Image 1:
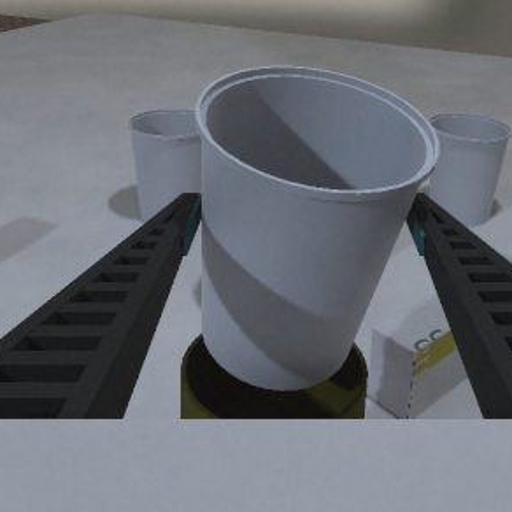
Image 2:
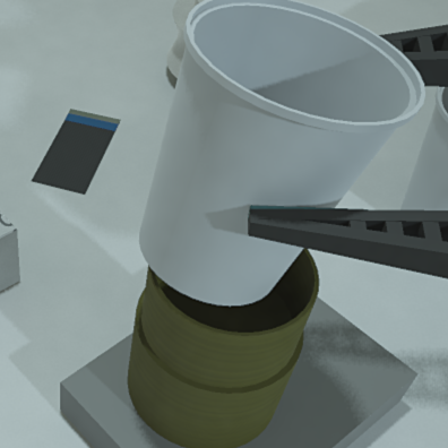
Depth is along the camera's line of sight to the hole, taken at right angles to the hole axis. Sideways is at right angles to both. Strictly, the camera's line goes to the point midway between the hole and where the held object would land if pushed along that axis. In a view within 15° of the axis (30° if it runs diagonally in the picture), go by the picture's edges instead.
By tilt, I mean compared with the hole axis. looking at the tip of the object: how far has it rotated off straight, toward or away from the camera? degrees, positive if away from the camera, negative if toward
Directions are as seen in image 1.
+11.1°
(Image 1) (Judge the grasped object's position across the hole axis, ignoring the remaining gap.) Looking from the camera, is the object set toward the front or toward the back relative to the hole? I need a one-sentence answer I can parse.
It is set toward the back.
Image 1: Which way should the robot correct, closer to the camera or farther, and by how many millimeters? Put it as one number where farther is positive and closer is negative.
-8 mm
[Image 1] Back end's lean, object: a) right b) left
a
